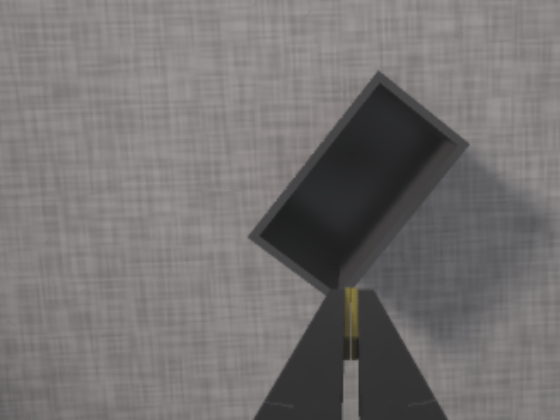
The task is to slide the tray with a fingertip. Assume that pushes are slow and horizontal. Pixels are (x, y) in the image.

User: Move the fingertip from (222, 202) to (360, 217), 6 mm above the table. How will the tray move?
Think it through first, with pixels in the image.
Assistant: In the image, it goes mostly right.
The center of mass is at (357, 179).
The push's line passes below the center of mass.
Pushing right, below the center of mass, turns it counterclockwise.
Answer: It slides, and turns counterclockwise by about 40° (seen from above).
